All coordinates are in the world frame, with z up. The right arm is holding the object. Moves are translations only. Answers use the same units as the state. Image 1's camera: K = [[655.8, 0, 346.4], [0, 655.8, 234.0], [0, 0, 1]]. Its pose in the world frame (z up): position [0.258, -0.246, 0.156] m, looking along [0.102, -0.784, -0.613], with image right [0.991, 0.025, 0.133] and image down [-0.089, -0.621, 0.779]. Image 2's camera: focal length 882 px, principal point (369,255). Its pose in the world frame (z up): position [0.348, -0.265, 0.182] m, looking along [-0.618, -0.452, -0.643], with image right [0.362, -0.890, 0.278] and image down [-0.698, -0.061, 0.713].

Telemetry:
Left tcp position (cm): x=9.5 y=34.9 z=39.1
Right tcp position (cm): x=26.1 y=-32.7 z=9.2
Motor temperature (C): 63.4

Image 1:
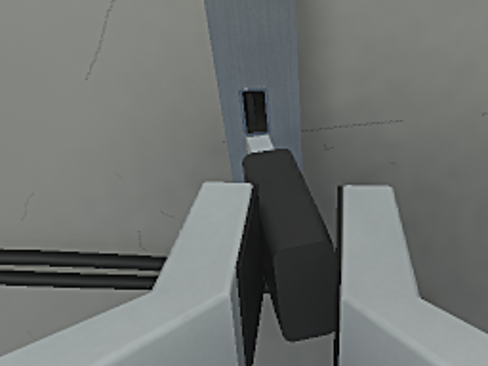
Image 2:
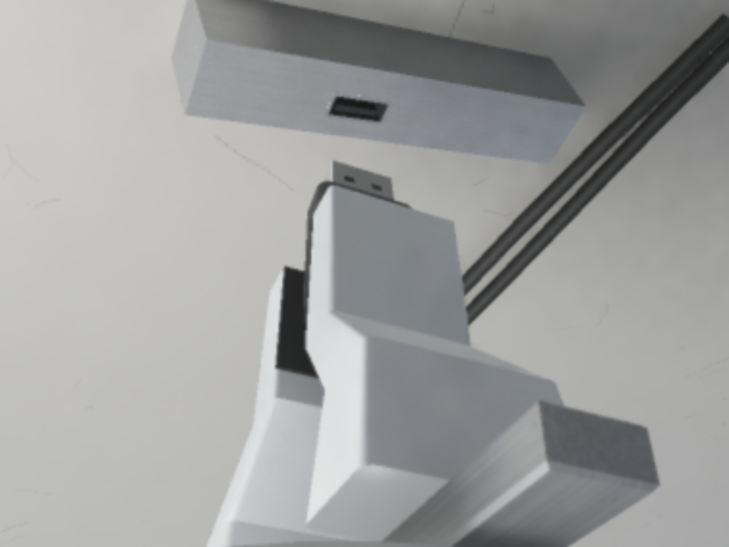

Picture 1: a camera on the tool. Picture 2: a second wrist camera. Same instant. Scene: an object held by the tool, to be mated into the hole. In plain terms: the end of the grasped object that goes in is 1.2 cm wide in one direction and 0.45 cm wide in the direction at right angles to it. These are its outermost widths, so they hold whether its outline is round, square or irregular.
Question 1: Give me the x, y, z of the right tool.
x=26.1 y=-32.7 z=9.2

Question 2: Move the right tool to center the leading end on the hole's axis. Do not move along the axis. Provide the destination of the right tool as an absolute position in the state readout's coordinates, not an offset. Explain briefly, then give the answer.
Now at x=26.1 y=-32.7 z=9.2
Move by x=-0.1 y=-0.8 z=0.0
x: 26.1 - 0.1 = 26.0
y: -32.7 - 0.8 = -33.5
z: 9.2 + 0.0 = 9.2
=> x=26.0 y=-33.5 z=9.2
